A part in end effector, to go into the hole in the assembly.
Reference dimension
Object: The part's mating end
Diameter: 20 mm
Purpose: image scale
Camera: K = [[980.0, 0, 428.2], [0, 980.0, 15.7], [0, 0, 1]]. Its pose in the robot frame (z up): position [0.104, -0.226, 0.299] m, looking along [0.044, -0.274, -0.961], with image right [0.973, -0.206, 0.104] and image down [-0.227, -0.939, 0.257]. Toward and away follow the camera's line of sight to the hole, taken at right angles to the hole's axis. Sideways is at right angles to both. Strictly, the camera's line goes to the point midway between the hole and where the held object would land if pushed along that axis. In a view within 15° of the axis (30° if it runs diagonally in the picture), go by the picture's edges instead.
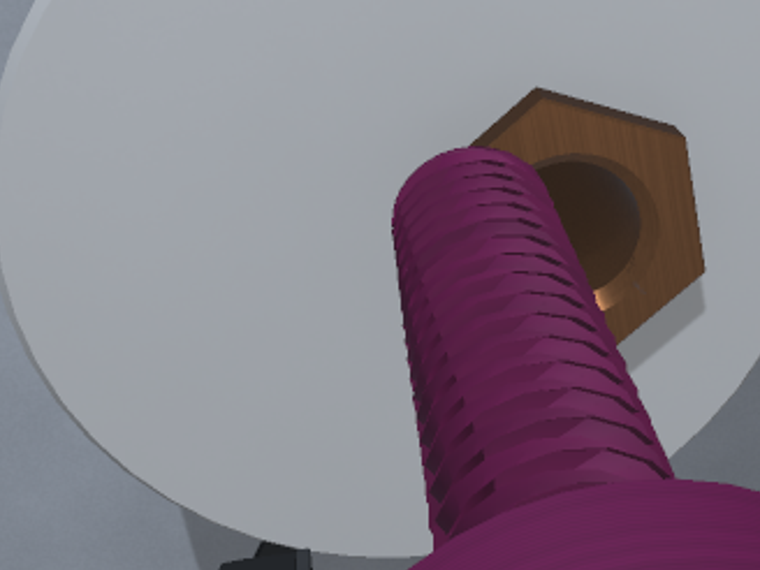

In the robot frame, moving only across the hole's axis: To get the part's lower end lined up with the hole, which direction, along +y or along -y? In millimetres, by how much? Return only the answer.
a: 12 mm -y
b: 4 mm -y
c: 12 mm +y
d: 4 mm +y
a
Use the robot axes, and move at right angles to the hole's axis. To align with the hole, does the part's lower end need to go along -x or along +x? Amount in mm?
+x, 13 mm
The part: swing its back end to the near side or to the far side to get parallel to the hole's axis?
Near side
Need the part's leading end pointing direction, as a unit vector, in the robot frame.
[0.01, 0.07, -1.00]
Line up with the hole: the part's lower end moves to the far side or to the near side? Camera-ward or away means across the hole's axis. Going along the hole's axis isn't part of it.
Far side
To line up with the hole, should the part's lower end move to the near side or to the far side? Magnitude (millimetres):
Far side, 14 mm
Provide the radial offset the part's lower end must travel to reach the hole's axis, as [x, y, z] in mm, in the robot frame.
[13.0, -11.9, 0.0]
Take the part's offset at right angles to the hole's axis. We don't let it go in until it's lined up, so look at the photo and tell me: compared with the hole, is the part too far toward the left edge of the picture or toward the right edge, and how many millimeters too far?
Toward the left edge, 11 mm
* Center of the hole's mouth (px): (570, 238)
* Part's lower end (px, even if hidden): (469, 215)
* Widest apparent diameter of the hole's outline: 153 px
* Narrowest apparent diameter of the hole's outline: 135 px
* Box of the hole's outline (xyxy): [494, 167, 644, 306]
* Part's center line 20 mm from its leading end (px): (498, 314)
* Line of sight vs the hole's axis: 31°
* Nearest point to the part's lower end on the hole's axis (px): (588, 274)
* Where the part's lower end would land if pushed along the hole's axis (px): (459, 182)
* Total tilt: 4°
